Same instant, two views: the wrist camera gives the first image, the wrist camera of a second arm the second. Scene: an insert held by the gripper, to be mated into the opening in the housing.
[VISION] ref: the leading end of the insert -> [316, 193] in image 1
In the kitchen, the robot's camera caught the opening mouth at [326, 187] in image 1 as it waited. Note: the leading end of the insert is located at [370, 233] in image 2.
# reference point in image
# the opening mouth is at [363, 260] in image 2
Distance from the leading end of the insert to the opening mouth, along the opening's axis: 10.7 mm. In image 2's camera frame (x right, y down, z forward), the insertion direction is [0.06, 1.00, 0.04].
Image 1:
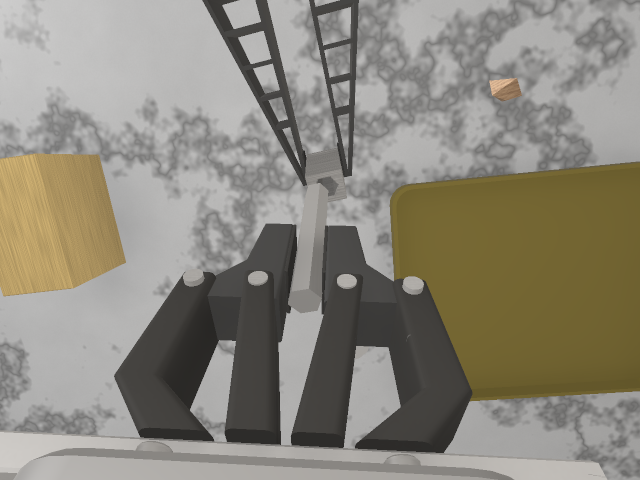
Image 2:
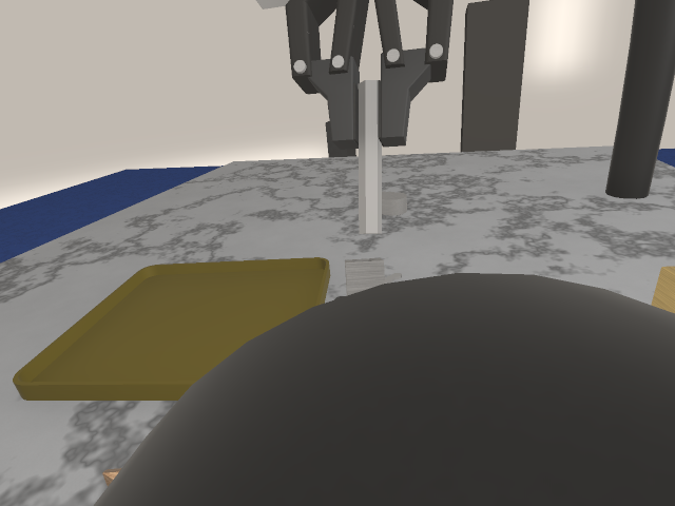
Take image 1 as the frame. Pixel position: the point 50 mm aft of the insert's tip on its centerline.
[307, 277]

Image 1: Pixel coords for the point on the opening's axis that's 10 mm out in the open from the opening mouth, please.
[326, 198]

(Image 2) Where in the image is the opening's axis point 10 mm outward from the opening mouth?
[361, 235]

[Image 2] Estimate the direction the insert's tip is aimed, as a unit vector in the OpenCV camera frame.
[0.01, 1.00, 0.02]

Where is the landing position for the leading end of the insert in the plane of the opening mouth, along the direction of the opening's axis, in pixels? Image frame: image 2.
[372, 260]

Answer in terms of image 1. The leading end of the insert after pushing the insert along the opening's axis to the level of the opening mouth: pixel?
[317, 181]

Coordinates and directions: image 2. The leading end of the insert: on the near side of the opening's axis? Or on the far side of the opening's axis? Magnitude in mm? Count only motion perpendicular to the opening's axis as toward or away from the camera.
near side, 3.4 mm

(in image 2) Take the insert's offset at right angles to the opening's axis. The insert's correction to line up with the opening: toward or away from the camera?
Away

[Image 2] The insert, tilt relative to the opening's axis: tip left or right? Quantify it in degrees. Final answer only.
left, 3 deg

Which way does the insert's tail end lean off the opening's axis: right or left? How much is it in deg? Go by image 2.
right, 3 deg

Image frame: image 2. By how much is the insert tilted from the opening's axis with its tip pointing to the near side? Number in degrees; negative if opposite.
1

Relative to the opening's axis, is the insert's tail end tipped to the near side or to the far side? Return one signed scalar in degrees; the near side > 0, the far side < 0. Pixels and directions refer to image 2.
-1

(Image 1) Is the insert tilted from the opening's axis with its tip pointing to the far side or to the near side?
near side

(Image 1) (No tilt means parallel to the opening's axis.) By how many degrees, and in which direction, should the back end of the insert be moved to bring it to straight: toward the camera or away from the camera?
2°, toward the camera
